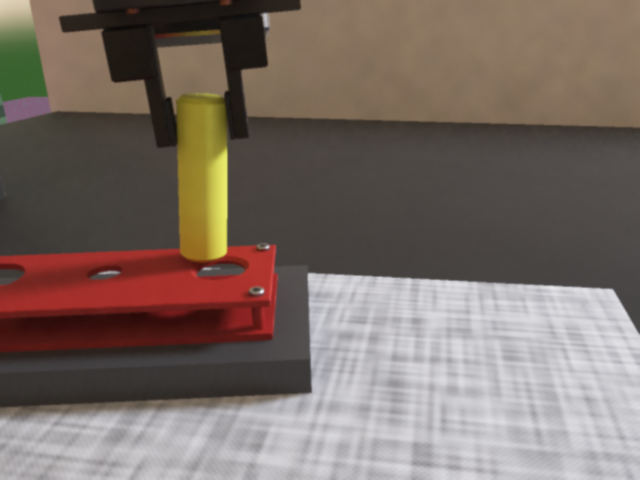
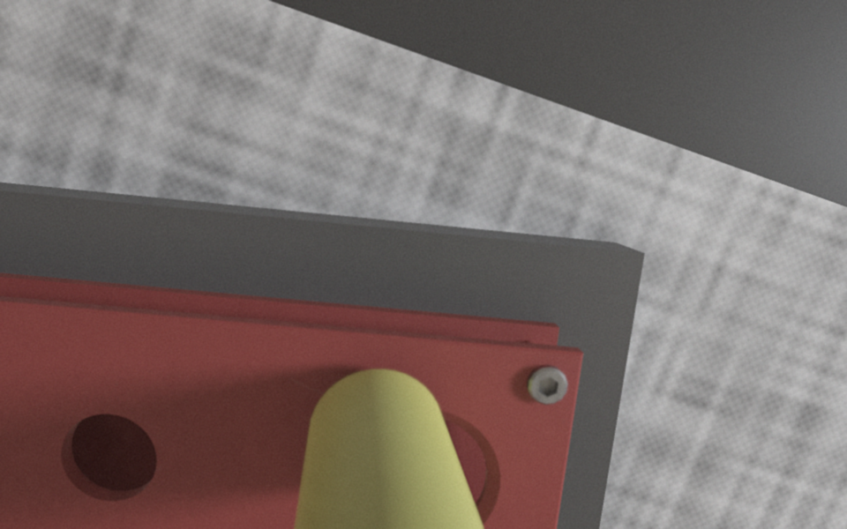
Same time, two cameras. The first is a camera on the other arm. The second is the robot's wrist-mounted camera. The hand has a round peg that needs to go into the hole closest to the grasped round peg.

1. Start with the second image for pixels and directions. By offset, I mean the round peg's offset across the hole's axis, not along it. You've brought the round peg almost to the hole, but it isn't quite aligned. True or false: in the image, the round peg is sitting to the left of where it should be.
True

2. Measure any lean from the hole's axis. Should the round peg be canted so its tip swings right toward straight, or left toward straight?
Right

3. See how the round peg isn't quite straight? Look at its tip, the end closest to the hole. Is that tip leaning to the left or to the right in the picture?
Left

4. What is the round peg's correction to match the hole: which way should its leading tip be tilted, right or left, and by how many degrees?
Right, 5.3 degrees

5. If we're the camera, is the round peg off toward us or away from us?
toward us

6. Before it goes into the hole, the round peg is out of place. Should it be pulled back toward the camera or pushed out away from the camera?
Pushed out

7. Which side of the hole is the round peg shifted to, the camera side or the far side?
The camera side, 10.6 mm.
